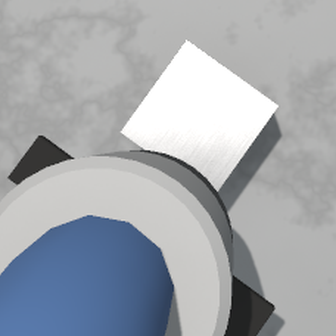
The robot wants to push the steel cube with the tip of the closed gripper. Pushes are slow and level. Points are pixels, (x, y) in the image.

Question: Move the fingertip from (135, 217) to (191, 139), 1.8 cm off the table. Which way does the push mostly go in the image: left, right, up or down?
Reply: up

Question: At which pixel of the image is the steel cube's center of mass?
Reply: (202, 119)

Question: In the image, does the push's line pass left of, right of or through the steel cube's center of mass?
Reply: Through it

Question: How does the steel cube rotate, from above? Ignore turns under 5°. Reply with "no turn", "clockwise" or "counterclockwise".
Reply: no turn
